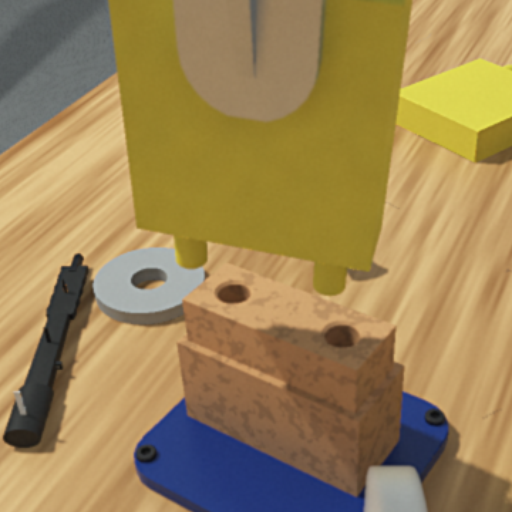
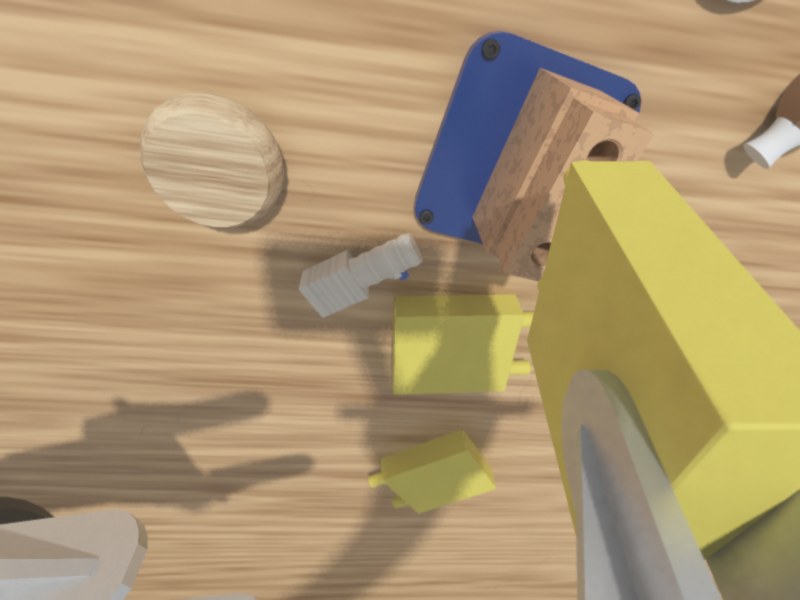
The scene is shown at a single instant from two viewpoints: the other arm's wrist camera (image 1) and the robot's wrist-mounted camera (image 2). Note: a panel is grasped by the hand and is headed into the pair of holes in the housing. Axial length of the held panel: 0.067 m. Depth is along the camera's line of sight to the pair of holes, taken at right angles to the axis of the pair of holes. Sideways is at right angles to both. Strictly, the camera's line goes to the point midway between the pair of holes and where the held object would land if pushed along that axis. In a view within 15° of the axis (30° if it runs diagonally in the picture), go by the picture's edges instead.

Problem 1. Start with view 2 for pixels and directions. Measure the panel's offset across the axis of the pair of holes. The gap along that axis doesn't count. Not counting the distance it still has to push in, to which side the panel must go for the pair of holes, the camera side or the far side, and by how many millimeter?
To the far side, 8.4 mm.
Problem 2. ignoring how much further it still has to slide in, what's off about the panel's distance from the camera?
it's too close
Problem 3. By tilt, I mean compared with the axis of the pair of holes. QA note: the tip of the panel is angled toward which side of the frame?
Right
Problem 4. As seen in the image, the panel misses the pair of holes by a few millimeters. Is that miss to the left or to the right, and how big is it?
To the left, 5.1 mm
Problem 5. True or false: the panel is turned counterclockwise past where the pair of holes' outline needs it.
True
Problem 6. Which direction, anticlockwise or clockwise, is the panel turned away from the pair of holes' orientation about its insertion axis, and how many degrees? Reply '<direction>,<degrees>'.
anticlockwise,19
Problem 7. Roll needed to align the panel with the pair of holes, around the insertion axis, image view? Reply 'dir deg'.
cw 19
